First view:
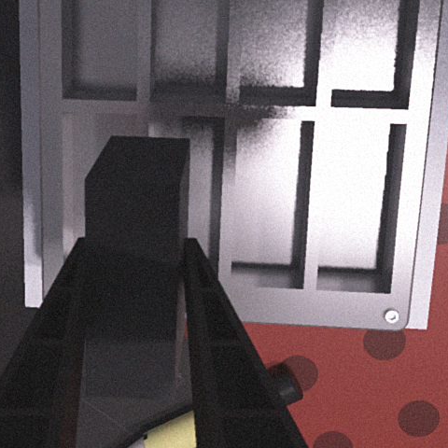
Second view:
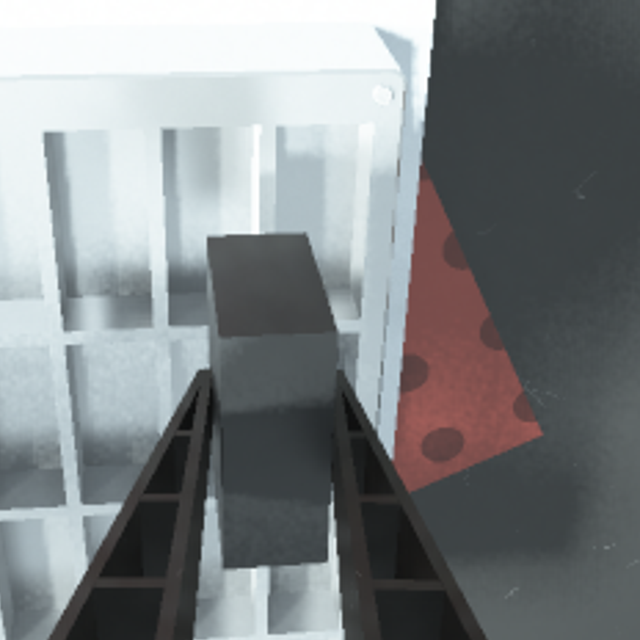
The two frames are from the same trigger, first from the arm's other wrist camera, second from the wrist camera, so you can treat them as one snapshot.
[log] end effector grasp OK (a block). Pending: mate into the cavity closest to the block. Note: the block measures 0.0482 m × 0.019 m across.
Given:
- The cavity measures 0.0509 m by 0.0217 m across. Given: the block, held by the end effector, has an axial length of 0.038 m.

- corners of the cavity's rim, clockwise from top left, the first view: [149, 114], [225, 117], [218, 284], [146, 281]
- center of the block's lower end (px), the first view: [149, 232]
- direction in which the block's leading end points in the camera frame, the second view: [-0.11, -0.49, 0.86]
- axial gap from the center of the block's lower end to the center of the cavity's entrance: 0.0426 m

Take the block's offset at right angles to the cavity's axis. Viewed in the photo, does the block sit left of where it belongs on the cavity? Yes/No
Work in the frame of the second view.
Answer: No

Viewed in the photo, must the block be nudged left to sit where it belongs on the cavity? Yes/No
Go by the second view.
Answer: Yes
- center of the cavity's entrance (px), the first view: [184, 201]
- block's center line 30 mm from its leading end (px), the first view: [135, 279]
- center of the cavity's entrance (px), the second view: [212, 231]

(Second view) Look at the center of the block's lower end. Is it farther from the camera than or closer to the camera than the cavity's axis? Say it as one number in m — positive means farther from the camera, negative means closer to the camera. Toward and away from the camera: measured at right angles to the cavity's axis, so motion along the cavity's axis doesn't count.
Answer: 0.0045

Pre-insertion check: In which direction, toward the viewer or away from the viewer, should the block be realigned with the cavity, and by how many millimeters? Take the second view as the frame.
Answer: Toward the viewer, 4.5 mm
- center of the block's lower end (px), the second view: [256, 343]

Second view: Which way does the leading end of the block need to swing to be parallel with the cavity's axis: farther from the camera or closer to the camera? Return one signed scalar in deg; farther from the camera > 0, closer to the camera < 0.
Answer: -1.9

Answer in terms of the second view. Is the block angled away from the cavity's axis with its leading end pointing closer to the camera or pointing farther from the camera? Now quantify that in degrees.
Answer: farther, 1.9°
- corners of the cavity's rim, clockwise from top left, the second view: [160, 128], [260, 126], [258, 323], [169, 327]
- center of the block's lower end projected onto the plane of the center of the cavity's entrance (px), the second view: [239, 245]

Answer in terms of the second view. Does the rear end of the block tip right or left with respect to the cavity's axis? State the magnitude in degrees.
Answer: right, 0.3°
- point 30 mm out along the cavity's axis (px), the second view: [220, 296]
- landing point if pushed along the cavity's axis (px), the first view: [163, 188]

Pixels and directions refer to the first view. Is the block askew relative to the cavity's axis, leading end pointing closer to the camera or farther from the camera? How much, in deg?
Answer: closer, 1.9°

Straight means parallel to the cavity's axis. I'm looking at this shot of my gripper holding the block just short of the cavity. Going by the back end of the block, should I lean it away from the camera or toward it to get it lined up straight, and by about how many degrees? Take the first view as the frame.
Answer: Toward the camera, 1.9°
